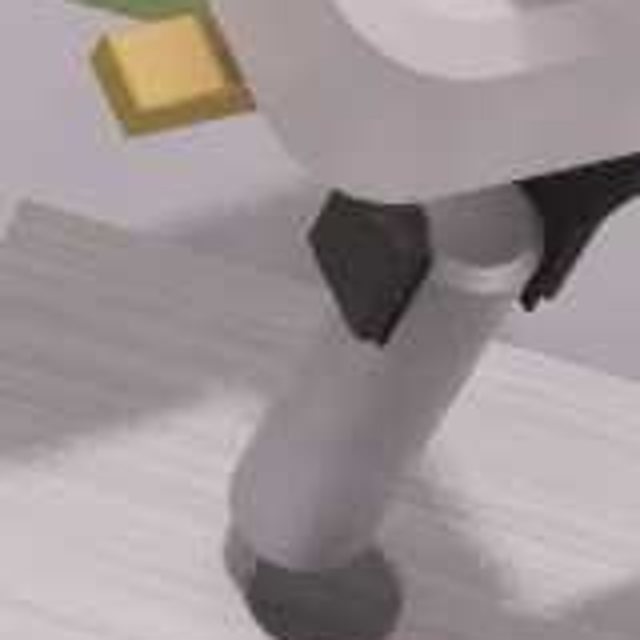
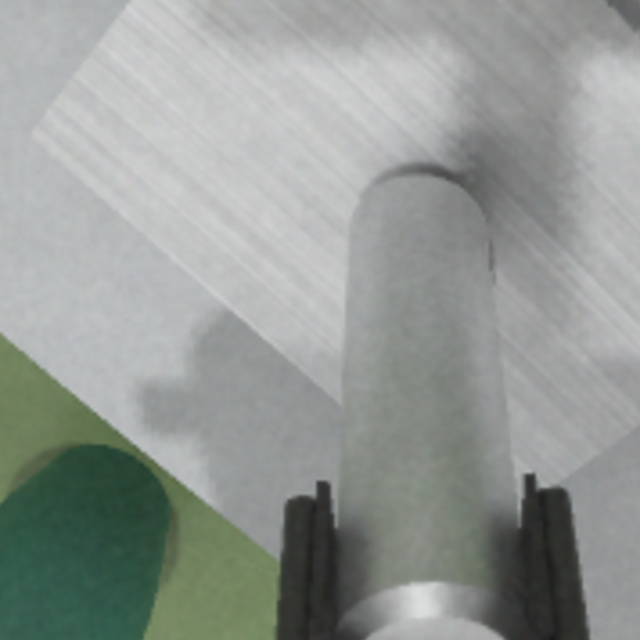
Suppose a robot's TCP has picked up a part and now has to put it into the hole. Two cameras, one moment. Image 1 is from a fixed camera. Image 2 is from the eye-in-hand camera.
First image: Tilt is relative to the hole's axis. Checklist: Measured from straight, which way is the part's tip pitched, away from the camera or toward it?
The tip is pitched 4.5° away from the camera.
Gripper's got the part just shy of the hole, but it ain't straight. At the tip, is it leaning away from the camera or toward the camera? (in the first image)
Away
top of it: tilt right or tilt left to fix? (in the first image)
left
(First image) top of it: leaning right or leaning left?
right
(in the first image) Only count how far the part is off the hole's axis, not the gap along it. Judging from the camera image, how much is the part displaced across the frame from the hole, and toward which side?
4.3 mm toward the left
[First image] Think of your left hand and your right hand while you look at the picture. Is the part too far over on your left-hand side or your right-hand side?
It's too far over on the left-hand side.
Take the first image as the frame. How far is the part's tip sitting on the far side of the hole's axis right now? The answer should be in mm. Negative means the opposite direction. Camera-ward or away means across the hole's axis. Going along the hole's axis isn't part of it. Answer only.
6.8
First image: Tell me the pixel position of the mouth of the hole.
(325, 589)
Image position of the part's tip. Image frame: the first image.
(295, 514)
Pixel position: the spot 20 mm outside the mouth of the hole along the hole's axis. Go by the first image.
(335, 487)
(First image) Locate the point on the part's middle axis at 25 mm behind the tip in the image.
(358, 406)
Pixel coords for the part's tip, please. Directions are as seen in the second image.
(417, 224)
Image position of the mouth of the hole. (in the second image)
(426, 264)
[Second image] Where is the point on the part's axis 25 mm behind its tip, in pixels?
(421, 350)
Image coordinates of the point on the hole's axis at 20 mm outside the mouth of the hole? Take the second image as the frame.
(401, 335)
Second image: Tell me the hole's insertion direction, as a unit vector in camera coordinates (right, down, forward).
[0.16, -0.58, 0.80]
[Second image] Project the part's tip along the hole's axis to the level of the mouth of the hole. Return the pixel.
(423, 210)
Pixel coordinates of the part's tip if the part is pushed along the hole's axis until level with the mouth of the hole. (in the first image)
(293, 539)
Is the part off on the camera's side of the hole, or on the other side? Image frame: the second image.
the camera's side
